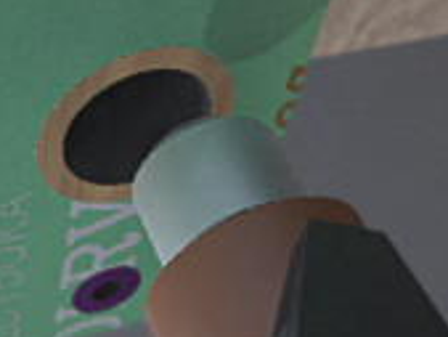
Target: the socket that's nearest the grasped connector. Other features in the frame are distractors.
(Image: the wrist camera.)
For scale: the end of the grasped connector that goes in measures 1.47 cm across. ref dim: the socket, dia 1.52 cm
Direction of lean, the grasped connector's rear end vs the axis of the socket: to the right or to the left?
Left
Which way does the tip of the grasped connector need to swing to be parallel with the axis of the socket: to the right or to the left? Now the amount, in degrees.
3.2° left
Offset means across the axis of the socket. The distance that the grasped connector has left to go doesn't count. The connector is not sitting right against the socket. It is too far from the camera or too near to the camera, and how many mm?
Too far from the camera, by 2.0 mm.
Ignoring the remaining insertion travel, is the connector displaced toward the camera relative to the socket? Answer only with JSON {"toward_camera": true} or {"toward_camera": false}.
{"toward_camera": false}
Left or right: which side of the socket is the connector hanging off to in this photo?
right
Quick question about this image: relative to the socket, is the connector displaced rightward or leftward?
It's displaced rightward.
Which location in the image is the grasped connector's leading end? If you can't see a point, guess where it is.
[197, 153]
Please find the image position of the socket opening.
[138, 129]
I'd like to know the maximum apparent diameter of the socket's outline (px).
162
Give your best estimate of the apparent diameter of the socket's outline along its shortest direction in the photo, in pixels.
100
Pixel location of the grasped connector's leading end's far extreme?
[211, 180]
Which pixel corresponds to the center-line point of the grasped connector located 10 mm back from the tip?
[238, 237]
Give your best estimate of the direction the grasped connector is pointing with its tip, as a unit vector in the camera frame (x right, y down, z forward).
[-0.40, -0.84, 0.36]
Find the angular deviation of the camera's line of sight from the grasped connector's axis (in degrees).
56.0
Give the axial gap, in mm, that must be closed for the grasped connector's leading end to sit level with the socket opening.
4.2 mm
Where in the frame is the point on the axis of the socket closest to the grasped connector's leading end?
[156, 162]
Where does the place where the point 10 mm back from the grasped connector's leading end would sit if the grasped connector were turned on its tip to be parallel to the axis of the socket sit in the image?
[244, 234]
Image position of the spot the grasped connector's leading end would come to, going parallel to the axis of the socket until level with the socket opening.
[179, 121]
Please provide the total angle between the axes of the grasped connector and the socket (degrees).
3.2
